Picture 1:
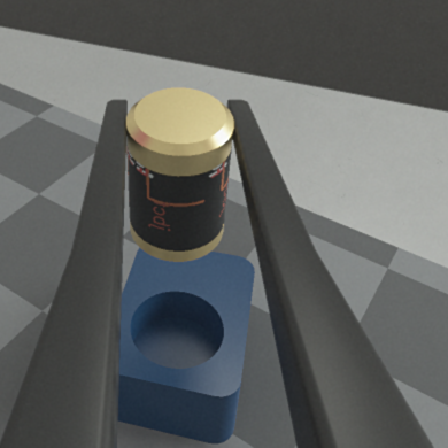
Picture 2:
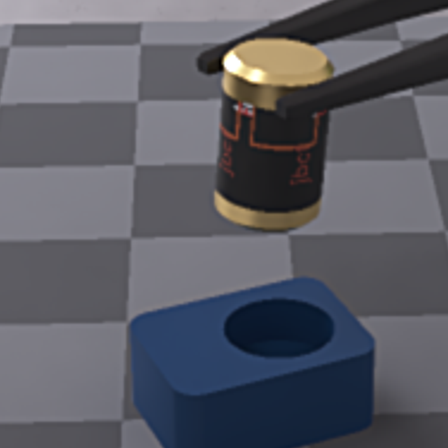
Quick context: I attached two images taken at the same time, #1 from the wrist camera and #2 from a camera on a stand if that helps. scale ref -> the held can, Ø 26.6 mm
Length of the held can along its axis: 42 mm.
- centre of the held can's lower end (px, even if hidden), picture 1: [176, 229]
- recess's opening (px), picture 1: [177, 327]
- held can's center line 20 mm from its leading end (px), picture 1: [177, 178]
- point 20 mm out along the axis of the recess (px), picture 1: [179, 282]
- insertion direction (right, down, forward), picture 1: [0.00, 0.85, 0.53]
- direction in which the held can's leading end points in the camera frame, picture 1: [0.01, 0.79, 0.61]
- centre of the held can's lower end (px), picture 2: [266, 211]
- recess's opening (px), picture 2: [279, 327]
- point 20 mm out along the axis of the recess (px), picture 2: [279, 260]
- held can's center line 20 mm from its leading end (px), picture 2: [273, 138]
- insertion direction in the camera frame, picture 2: [0.00, 0.88, 0.47]
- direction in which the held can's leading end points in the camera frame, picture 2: [-0.08, 0.90, 0.42]
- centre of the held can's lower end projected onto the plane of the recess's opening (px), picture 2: [267, 335]
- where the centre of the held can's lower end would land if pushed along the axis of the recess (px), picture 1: [172, 314]

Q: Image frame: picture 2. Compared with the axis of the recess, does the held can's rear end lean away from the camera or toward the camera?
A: away

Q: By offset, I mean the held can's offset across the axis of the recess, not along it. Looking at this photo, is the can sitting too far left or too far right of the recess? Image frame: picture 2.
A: It's sitting too far left.

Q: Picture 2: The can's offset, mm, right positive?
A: -3.1 mm

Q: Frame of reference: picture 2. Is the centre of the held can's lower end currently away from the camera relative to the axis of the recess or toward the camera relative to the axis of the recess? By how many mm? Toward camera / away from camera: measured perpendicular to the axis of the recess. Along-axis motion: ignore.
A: 3.9 mm toward

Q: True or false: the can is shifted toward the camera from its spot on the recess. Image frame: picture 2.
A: True

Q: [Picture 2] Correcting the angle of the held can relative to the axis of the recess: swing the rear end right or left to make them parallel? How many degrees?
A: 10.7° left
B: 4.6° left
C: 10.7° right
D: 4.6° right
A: B

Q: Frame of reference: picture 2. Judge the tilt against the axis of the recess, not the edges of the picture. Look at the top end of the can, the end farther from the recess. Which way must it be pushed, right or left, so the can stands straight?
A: Left
